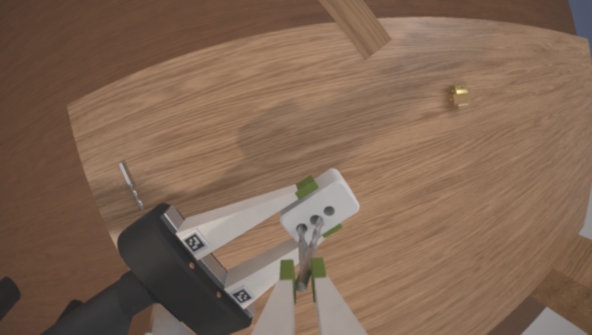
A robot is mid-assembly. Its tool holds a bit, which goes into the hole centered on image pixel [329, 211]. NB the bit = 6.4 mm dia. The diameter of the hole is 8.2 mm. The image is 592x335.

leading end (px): x=321, y=219
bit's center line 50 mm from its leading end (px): x=308, y=261
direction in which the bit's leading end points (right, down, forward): [0.21, -0.28, 0.94]
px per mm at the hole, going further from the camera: 1.2
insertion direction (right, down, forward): [-0.03, -0.29, 0.96]
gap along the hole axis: 0.9 mm
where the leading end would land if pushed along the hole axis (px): x=321, y=219
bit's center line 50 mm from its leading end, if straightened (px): x=330, y=262
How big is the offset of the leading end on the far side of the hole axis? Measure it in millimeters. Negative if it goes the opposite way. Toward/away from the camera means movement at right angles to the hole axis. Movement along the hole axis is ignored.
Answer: 4.6
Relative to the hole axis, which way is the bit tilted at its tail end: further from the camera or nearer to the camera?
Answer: nearer
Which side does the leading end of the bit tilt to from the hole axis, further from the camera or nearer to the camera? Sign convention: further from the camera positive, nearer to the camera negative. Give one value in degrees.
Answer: 4
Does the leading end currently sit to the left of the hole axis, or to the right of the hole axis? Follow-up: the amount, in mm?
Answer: left, 6.7 mm
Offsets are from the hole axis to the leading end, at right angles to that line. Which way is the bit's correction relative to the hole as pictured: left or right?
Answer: Right
